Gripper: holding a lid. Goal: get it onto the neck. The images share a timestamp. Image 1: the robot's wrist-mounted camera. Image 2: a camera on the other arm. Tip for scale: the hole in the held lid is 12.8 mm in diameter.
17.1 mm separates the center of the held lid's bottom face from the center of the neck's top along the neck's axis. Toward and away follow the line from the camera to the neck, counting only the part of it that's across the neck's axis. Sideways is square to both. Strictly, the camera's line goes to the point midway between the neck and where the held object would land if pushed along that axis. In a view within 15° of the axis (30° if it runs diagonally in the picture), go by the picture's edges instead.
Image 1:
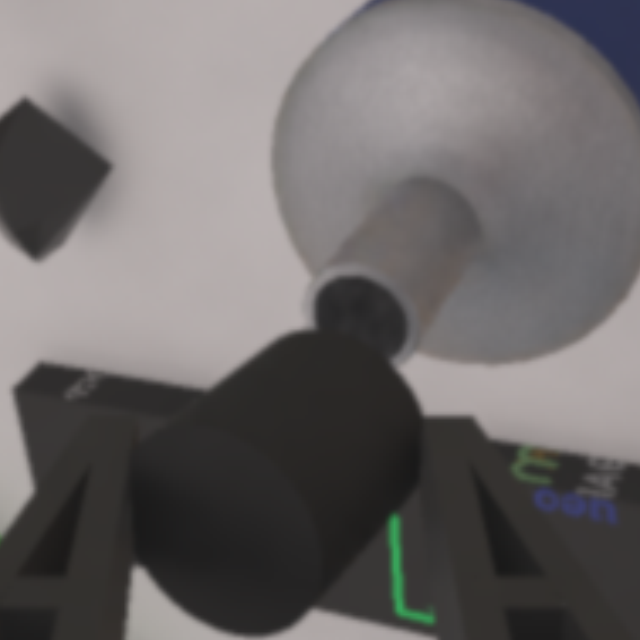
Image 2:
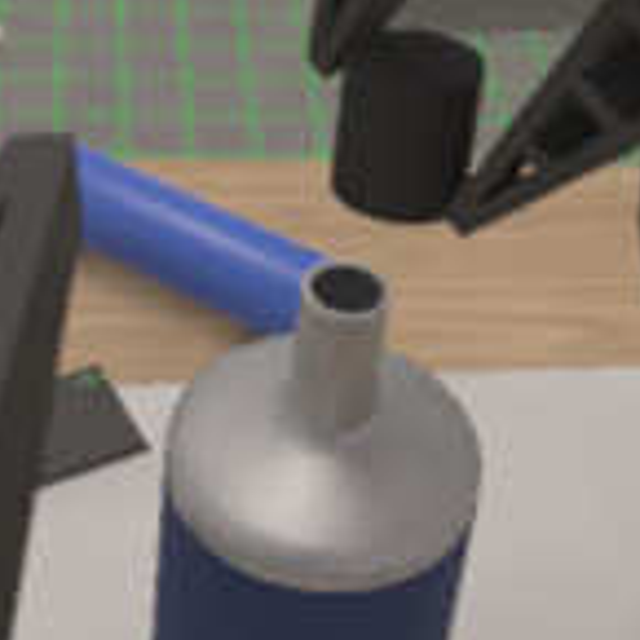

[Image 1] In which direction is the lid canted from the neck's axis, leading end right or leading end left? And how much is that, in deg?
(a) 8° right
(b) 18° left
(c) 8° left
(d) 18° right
a
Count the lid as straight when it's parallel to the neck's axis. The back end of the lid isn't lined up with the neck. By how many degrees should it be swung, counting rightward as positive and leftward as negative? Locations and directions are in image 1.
+8°
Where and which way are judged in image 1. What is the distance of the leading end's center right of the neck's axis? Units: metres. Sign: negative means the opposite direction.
0.0033
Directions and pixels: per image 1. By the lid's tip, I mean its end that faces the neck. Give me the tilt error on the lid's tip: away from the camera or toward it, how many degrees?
Away from the camera, 3°
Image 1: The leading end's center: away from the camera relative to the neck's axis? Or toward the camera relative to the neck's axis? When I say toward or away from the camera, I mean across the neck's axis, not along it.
Toward
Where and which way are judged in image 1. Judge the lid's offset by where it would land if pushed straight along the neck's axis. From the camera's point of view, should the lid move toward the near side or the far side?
Toward the far side.
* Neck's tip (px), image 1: (359, 320)
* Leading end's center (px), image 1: (335, 423)
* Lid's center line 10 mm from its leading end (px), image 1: (272, 481)
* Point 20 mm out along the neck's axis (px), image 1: (269, 444)
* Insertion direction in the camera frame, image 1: [0.42, -0.47, 0.78]
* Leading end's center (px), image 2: (397, 191)
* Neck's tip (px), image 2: (346, 288)
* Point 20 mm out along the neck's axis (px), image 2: (364, 160)
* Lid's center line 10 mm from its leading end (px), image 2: (407, 116)
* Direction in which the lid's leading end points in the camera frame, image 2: [-0.10, 0.92, 0.37]
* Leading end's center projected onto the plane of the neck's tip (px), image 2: (381, 301)
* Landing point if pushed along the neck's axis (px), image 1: (407, 317)
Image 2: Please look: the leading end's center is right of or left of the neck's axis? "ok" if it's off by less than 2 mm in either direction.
Right
